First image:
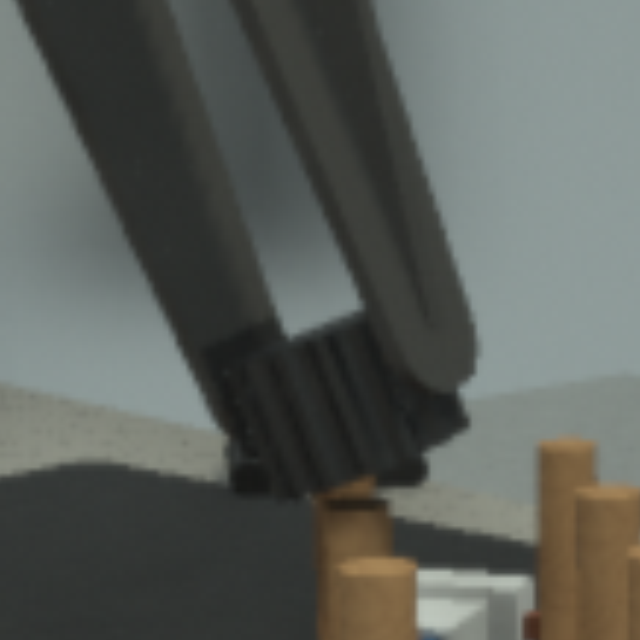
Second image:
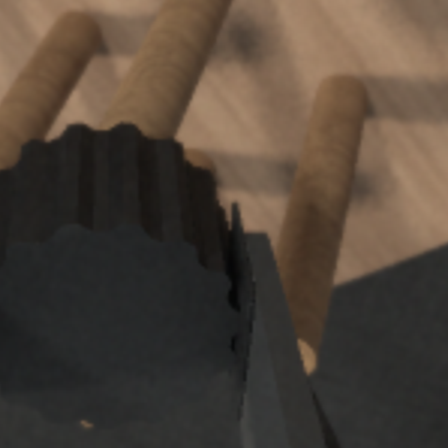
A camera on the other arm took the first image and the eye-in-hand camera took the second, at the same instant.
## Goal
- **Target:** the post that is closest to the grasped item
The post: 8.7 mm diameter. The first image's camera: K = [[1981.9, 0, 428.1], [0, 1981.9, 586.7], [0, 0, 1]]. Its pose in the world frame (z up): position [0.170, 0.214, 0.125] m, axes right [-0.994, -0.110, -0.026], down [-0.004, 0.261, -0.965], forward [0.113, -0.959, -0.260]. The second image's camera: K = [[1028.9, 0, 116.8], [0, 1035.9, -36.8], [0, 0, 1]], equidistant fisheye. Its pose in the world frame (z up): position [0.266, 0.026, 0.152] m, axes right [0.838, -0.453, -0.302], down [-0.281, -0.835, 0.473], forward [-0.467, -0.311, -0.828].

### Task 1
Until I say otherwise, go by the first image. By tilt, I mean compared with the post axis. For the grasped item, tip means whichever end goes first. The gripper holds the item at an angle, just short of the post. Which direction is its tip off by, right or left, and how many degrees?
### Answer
Right, 19 degrees

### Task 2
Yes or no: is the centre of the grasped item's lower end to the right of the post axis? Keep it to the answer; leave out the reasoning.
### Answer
yes

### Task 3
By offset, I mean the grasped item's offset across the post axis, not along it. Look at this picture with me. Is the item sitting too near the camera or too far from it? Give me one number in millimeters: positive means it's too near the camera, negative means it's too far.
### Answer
-2.8 mm

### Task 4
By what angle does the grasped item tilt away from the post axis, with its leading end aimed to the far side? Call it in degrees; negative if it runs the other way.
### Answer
-4

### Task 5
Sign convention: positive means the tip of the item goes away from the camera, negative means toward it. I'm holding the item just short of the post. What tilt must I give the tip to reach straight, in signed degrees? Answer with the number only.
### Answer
4
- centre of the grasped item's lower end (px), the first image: (372, 462)
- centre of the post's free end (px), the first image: (357, 503)
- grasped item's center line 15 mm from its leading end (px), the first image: (328, 351)
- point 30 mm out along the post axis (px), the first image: (348, 264)
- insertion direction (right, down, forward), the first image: [0.03, 0.97, 0.26]
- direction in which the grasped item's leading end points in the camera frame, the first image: [0.36, 0.91, 0.19]
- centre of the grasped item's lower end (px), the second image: (103, 226)
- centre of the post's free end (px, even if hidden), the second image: (116, 175)
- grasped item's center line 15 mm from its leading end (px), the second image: (102, 316)
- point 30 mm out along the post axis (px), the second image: (15, 382)
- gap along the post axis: 4.7 mm
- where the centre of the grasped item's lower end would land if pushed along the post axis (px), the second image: (116, 199)
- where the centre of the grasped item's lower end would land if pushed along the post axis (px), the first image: (373, 498)
